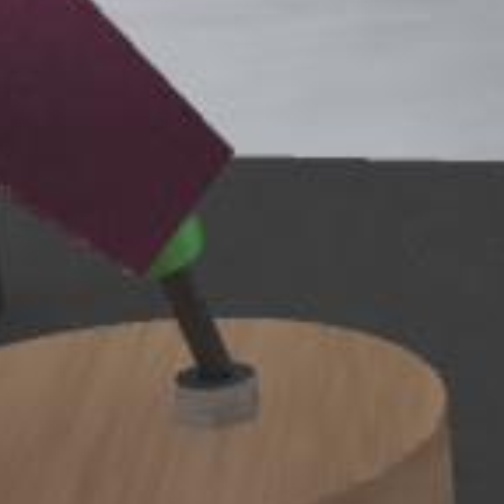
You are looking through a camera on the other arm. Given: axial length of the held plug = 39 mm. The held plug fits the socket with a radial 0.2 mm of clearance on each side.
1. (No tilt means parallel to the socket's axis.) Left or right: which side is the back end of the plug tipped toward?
Left

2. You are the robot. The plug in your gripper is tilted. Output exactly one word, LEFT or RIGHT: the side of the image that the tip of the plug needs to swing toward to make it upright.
LEFT

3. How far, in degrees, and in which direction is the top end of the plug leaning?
15° to the left

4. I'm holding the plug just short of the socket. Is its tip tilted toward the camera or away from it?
Away from the camera.

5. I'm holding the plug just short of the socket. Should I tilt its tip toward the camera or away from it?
Toward the camera.

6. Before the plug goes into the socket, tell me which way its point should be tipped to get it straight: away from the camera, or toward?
Toward
